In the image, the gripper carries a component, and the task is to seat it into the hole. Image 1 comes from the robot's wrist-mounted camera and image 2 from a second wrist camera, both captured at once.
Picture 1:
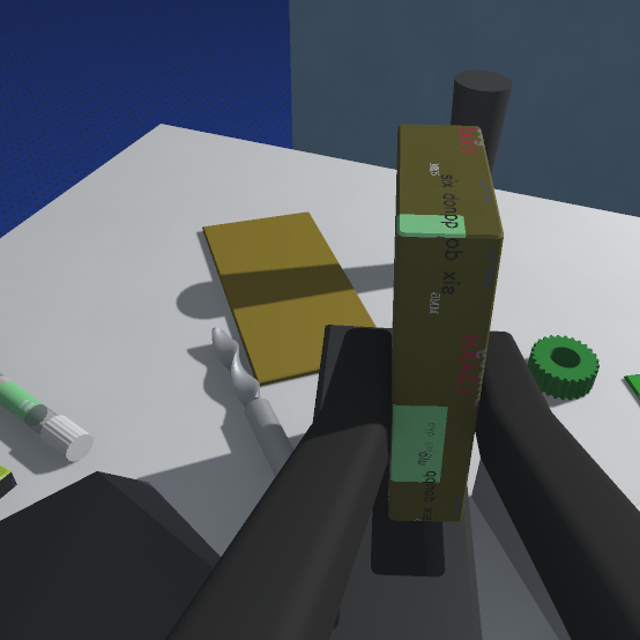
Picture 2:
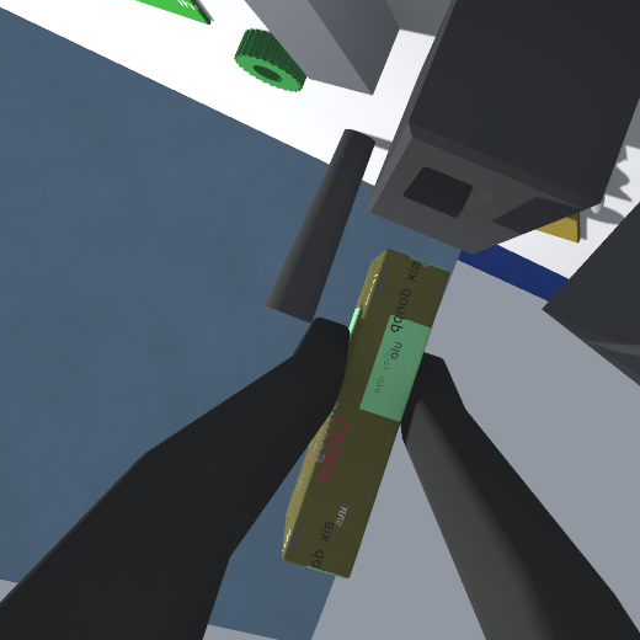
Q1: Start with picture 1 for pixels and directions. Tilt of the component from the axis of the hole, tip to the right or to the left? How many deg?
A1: 3 deg right

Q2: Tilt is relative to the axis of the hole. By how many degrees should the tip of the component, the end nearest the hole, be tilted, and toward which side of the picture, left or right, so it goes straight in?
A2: 3° to the left

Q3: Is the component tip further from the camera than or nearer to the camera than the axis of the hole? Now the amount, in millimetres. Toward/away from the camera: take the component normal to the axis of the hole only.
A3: 0.3 mm further

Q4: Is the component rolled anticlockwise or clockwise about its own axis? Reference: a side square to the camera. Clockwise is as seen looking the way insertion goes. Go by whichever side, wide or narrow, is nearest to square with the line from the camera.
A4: Anticlockwise

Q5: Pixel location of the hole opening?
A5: (407, 501)

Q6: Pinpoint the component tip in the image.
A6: (423, 449)

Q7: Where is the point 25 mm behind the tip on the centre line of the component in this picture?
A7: (429, 370)

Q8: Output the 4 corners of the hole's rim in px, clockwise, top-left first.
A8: (375, 437), (437, 440), (445, 577), (370, 574)

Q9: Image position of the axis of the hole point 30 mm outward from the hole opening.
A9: (418, 417)

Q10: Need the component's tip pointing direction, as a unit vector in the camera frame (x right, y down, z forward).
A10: [-0.03, 0.78, 0.63]

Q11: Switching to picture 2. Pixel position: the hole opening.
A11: (443, 195)

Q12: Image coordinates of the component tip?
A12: (407, 265)

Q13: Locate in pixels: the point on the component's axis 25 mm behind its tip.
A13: (374, 363)

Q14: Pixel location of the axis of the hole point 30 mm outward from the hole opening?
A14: (399, 308)

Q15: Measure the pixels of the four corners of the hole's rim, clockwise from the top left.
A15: (424, 165), (494, 194), (458, 219), (401, 195)

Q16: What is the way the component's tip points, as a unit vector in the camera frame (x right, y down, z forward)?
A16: [0.32, -0.94, 0.08]

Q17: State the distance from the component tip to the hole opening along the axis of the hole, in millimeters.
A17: 19.5

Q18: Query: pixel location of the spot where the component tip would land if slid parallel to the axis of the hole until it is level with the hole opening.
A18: (435, 192)

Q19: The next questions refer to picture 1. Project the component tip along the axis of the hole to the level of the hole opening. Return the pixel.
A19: (415, 501)

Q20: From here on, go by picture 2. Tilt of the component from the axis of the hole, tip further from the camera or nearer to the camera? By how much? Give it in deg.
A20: 0 deg
